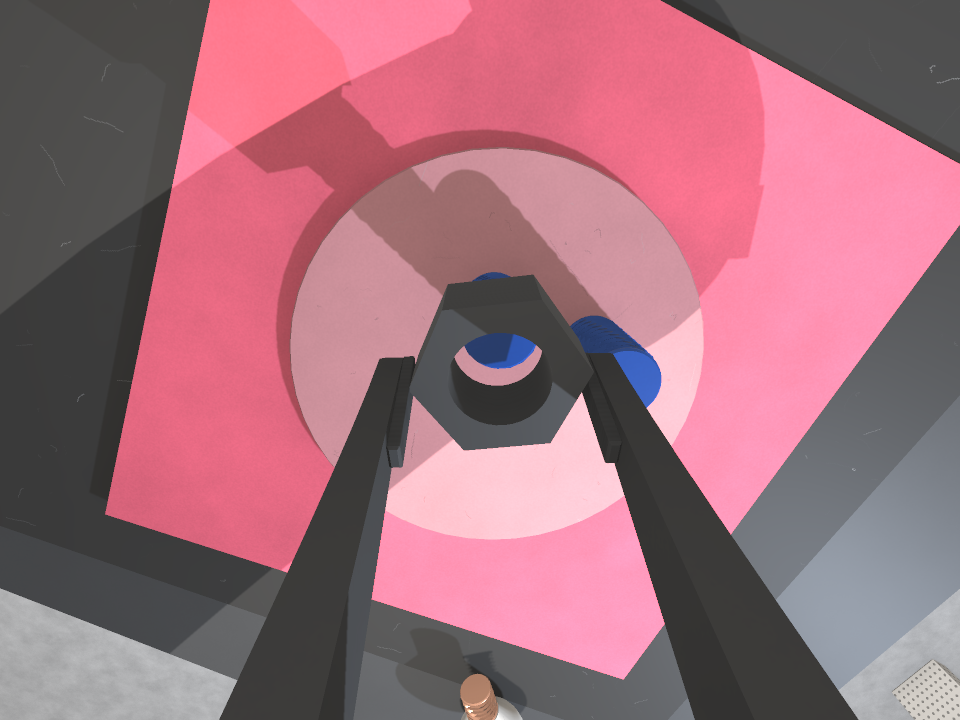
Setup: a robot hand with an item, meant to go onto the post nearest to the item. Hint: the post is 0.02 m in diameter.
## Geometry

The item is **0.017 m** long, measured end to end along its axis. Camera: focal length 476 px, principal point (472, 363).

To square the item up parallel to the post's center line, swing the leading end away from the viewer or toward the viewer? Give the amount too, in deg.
Away, 6°
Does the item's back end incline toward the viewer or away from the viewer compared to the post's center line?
Away
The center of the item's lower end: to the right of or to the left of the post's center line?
Left
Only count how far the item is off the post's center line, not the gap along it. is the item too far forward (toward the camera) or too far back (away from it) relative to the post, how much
too far back, 0.6 mm
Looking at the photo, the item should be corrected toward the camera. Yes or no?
Yes
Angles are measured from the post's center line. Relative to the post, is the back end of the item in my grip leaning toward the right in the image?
No
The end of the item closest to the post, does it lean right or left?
It leans right.
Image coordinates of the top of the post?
(500, 332)
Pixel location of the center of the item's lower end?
(497, 346)
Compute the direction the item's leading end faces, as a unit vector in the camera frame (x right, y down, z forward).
[0.02, -0.44, 0.90]
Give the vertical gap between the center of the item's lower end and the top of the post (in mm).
8.0 mm
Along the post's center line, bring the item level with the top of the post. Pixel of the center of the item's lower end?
(495, 336)
